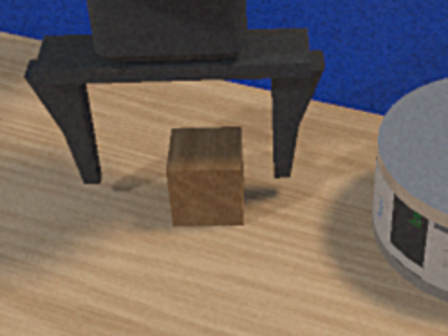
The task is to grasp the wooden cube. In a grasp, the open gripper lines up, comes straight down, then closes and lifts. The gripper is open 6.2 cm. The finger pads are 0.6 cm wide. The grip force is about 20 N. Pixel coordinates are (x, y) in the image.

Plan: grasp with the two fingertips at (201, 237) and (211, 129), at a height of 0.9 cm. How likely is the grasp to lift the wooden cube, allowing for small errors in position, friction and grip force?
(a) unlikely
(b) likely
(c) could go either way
b
